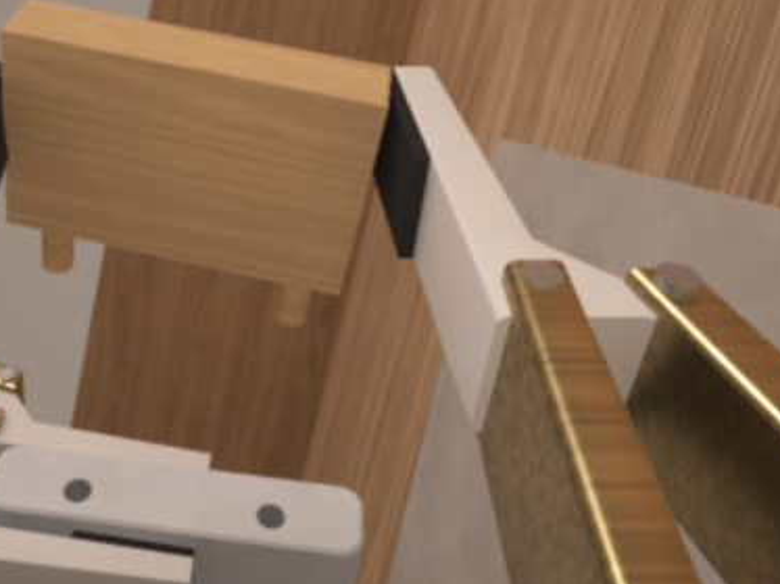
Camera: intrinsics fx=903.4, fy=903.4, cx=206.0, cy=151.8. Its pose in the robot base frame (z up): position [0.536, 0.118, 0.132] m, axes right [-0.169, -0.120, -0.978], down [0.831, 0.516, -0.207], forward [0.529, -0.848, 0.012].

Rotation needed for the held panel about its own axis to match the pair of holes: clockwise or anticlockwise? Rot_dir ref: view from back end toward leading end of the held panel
anticlockwise

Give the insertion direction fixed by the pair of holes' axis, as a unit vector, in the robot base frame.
[0.99, 0.00, -0.15]

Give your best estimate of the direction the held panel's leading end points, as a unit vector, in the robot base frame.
[1.00, -0.06, -0.06]

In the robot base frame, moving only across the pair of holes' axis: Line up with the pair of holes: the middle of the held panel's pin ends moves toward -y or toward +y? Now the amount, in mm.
3.2 mm -y

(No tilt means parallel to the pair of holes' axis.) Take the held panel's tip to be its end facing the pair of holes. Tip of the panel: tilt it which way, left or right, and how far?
4° to the right

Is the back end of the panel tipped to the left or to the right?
right

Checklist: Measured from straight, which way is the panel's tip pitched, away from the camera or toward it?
The tip is pitched 4° away from the camera.

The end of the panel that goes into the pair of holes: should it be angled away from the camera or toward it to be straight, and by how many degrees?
Toward the camera, 4°

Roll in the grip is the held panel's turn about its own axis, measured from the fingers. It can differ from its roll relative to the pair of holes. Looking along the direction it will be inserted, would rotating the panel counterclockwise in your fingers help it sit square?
Yes

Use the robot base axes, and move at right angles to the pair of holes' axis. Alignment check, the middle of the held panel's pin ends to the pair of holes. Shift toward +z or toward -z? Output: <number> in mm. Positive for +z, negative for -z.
-0.1

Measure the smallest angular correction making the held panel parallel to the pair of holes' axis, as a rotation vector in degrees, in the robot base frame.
[1, 5, 4]

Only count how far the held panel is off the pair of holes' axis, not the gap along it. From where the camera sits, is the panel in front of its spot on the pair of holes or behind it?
in front

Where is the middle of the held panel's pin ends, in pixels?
(171, 290)

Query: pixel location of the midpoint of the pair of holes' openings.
(173, 502)

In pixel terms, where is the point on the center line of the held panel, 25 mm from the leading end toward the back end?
(182, 189)

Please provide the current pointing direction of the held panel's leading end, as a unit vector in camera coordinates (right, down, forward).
[-0.10, 0.81, 0.58]

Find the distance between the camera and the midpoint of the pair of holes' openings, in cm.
22.7 cm

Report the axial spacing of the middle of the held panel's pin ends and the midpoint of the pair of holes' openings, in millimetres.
66.9

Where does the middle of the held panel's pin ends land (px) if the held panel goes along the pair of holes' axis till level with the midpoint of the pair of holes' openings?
(170, 514)
